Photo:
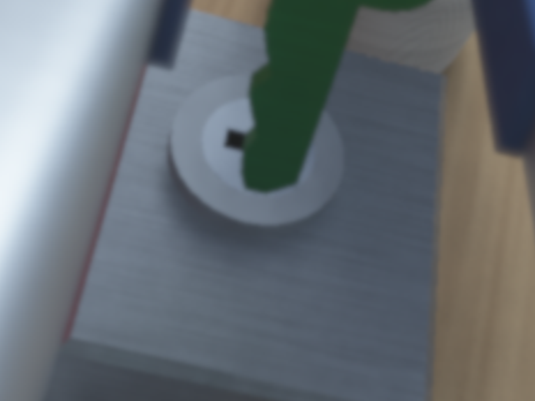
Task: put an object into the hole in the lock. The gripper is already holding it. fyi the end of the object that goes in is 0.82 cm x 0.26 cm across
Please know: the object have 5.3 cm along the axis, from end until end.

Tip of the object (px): (257, 182)
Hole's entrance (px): (259, 145)
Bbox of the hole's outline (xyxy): [223, 128, 294, 163]
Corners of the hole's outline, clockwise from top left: (227, 128), (294, 144), (290, 163), (223, 147)
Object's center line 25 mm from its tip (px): (304, 32)
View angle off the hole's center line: 37 deg
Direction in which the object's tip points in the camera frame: [-0.24, 0.72, 0.65]
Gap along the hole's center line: 10.6 mm
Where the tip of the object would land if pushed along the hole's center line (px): (236, 232)
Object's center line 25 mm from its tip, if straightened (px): (314, 40)

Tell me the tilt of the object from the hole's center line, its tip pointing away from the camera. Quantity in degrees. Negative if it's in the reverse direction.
-1

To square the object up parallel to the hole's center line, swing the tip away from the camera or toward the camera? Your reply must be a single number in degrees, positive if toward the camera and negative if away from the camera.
-1

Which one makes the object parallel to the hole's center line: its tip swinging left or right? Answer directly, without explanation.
Left

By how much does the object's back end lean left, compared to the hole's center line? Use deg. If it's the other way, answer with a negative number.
3

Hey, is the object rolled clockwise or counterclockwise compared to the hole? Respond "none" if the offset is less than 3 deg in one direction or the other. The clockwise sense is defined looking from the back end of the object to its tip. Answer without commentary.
none

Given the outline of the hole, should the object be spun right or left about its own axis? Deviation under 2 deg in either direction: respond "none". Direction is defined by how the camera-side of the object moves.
none

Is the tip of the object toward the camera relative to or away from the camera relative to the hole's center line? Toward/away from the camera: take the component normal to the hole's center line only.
Toward
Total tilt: 3 deg
